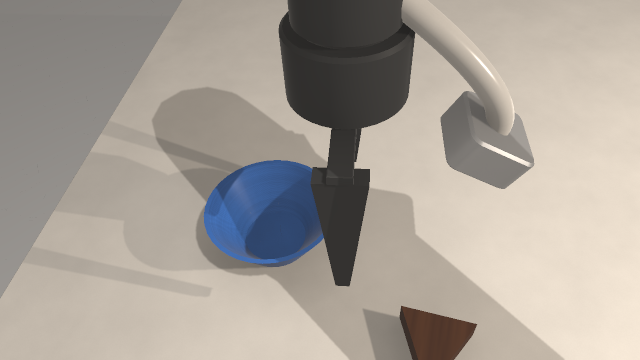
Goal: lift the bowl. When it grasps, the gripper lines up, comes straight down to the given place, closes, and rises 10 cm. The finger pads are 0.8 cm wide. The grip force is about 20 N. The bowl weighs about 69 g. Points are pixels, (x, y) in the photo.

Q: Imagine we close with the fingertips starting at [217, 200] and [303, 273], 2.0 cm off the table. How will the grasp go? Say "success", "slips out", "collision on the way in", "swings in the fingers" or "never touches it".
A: success
